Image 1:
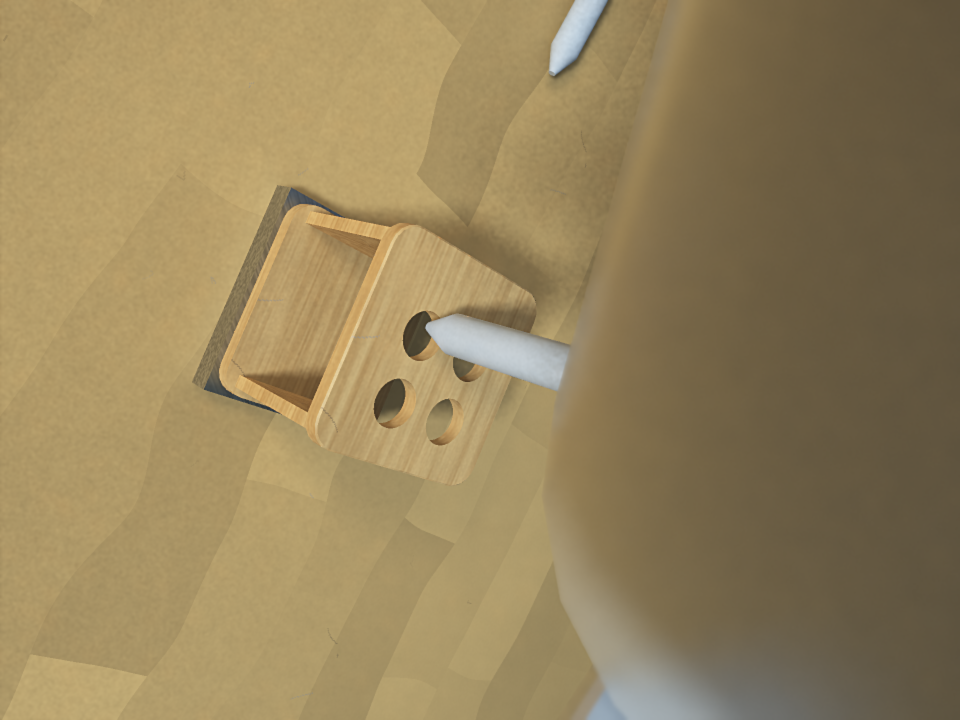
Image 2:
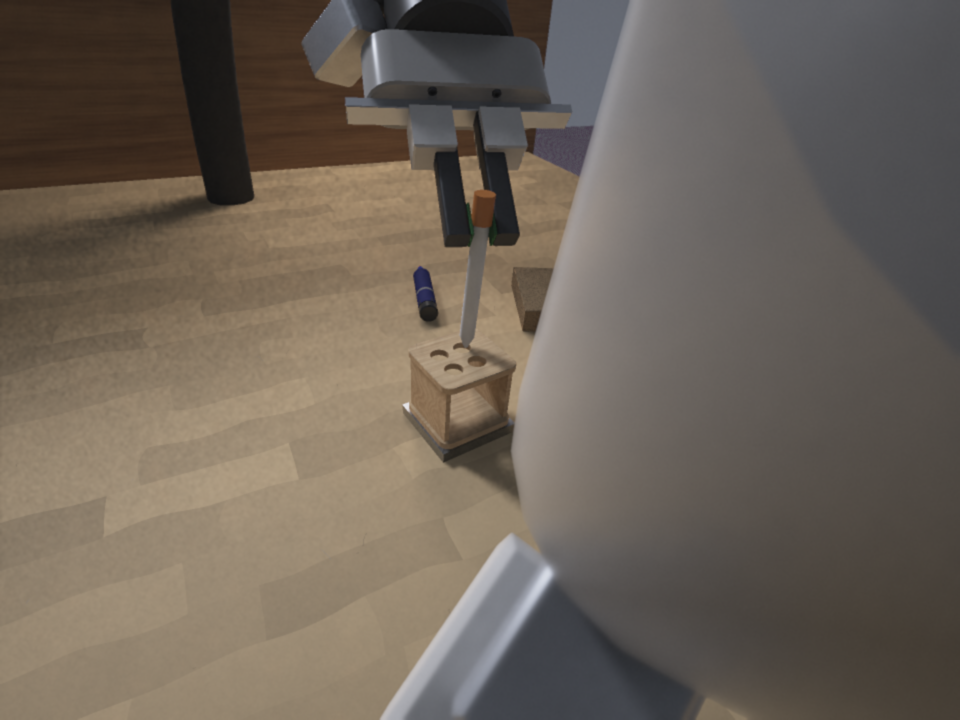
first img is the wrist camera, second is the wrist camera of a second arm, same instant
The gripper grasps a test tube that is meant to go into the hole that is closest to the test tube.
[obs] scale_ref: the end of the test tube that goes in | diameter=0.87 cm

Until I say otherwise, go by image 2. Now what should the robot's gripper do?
Swing the test tube's tail end 3° left, pivoting on its tip. Move the test tube 2 mm left and 1 mm towards the camera. Then push it straight in.
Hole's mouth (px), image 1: (423, 336)
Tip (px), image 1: (429, 326)
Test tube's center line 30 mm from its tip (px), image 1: (536, 359)
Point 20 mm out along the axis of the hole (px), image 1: (487, 358)
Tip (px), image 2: (465, 346)
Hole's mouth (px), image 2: (462, 347)
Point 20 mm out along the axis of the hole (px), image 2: (464, 318)
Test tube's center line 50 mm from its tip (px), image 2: (475, 269)
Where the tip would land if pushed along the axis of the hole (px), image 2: (465, 347)
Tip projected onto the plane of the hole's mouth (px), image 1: (428, 326)
